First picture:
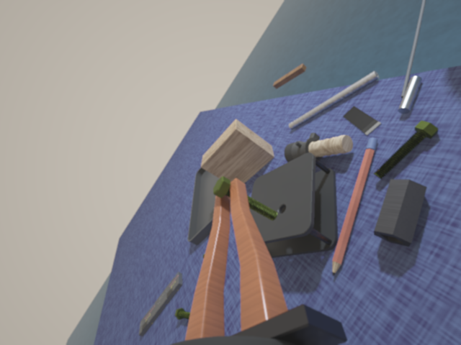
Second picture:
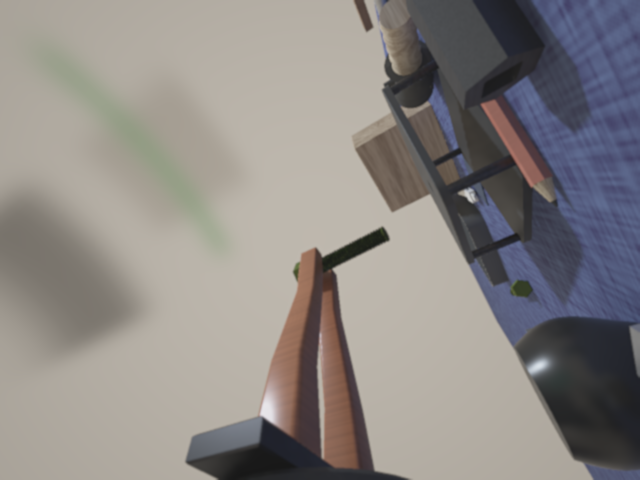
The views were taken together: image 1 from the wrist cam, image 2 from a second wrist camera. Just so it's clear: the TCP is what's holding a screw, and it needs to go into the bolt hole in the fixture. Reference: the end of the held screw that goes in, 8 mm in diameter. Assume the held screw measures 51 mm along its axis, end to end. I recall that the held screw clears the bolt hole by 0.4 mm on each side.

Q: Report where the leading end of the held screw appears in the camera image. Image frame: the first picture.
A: [274, 216]
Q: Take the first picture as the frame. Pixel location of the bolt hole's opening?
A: [281, 208]
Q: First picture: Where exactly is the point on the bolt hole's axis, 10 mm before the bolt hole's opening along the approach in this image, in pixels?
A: [274, 204]
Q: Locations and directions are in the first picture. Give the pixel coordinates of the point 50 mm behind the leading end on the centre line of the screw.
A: [218, 185]
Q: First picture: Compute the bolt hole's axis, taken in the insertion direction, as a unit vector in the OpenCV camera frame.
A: [0.78, 0.50, 0.37]
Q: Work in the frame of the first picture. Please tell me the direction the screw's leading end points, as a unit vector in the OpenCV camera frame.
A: [0.83, 0.48, 0.27]
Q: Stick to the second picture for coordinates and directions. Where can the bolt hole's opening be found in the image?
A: [431, 188]
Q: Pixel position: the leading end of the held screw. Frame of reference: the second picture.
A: [385, 233]
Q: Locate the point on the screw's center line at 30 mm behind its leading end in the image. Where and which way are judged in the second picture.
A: [332, 260]
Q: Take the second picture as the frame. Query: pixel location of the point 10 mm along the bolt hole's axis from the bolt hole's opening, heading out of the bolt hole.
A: [413, 197]
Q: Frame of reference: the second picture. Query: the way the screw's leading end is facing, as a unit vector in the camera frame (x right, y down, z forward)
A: [0.79, -0.44, -0.42]
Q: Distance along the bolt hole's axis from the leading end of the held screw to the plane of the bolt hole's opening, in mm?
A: 27.3 mm
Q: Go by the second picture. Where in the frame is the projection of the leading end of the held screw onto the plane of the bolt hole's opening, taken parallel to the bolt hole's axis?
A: [444, 206]
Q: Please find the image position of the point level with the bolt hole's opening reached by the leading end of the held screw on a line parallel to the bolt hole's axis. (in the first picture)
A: [298, 230]
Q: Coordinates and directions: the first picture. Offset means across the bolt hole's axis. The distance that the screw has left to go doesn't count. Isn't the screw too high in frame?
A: No
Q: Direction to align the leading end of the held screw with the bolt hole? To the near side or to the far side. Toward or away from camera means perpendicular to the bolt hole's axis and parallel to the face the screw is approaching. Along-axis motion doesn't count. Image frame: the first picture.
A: Far side
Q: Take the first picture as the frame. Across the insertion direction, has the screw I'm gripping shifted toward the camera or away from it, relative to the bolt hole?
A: It has shifted toward the camera.
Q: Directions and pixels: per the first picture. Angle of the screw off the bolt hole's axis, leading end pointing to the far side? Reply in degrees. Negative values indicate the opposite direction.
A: -6
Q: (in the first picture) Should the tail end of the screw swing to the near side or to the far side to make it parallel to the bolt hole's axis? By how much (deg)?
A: Near side, 6°
